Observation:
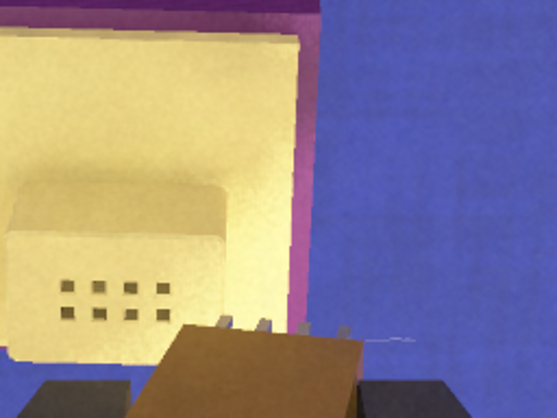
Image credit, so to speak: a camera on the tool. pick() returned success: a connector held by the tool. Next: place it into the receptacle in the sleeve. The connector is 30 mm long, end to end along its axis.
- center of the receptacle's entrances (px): x=114, y=301
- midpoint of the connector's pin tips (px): x=285, y=345
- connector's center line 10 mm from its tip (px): x=266, y=392
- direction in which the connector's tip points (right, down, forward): [0.18, -0.03, 0.98]
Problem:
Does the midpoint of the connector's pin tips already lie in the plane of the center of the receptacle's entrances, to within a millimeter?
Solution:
no
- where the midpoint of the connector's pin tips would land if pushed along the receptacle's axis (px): x=278, y=183
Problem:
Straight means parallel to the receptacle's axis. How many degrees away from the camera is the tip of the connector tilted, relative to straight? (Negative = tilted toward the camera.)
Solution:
16°
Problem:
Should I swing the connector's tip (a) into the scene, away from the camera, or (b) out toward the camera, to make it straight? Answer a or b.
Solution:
b
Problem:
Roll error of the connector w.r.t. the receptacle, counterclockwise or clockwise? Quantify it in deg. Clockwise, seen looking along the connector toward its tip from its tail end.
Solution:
2 deg counterclockwise
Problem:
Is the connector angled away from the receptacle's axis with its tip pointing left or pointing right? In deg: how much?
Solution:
11 deg right
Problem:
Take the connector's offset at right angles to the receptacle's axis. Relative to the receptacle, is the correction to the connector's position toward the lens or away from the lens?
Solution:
Away from the lens
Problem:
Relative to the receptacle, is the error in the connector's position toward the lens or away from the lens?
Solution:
Toward the lens
